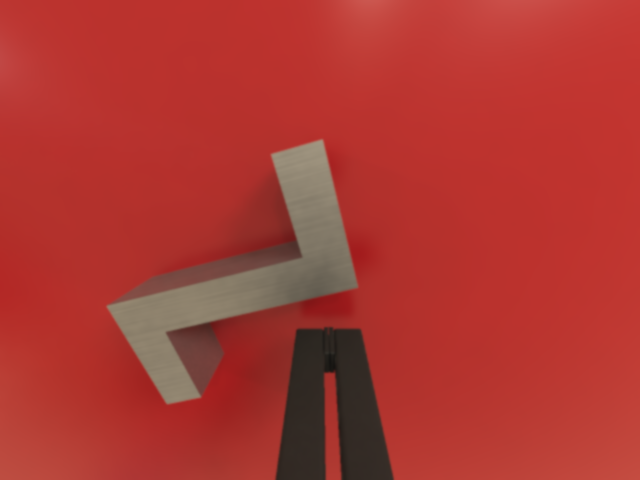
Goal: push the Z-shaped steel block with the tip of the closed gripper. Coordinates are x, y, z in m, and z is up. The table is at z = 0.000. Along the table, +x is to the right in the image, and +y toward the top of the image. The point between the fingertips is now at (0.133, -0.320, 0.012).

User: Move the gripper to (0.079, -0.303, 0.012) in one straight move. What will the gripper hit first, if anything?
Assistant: The Z-shaped steel block

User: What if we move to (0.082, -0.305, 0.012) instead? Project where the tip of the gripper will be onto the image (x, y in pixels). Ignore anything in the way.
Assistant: (224, 310)

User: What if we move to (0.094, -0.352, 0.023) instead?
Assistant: (250, 405)
